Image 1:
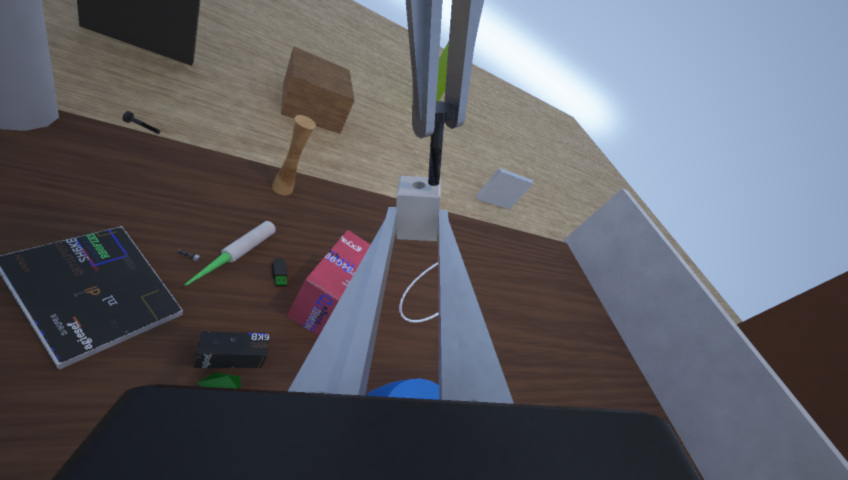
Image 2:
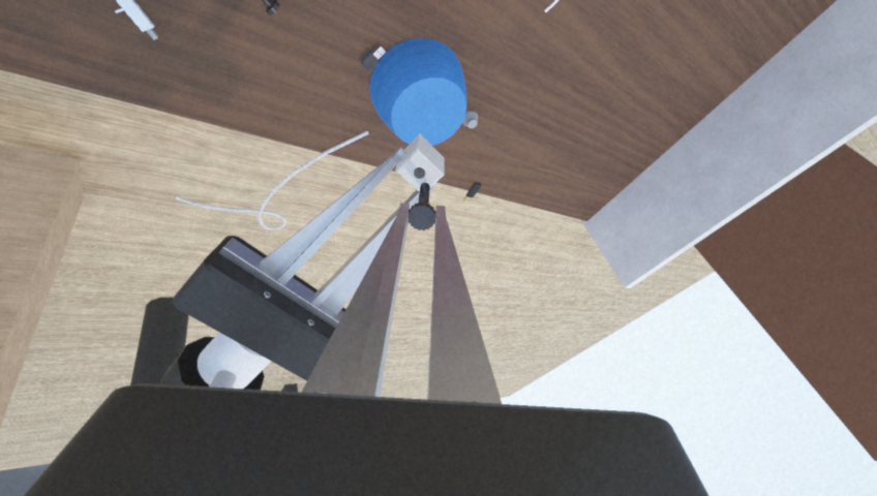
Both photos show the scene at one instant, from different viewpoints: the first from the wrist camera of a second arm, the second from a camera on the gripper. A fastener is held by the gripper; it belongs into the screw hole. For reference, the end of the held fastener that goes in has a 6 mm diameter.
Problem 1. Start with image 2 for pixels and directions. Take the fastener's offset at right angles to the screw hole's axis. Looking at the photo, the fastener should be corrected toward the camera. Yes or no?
Yes
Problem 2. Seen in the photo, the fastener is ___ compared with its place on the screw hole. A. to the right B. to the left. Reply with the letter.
A
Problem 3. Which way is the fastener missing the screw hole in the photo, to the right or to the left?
It's missing it to the right.
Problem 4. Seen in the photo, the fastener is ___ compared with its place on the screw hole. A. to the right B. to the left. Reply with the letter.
A
